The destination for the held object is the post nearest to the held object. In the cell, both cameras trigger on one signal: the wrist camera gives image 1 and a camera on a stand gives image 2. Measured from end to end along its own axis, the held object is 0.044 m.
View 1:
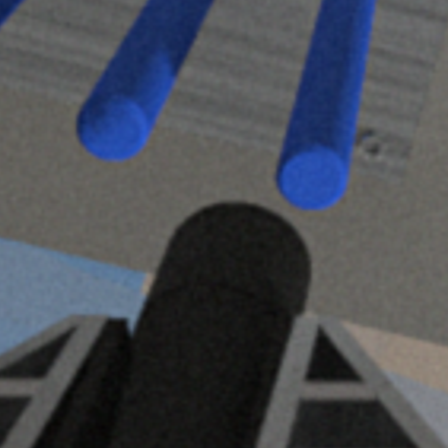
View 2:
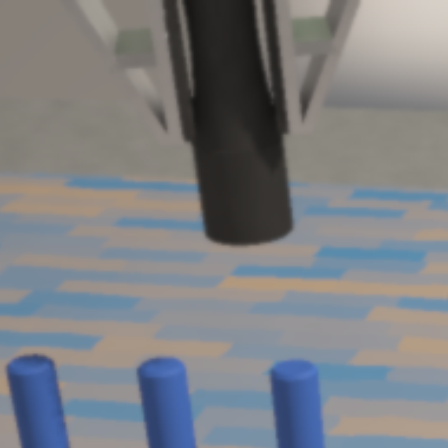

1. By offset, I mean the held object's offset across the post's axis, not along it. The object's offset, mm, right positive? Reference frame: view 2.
-4 mm

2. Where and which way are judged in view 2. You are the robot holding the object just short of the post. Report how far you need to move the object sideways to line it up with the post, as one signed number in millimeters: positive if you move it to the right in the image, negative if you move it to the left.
+4 mm

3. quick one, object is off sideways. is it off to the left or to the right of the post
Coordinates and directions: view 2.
to the left

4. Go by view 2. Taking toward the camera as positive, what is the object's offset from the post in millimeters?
-2 mm
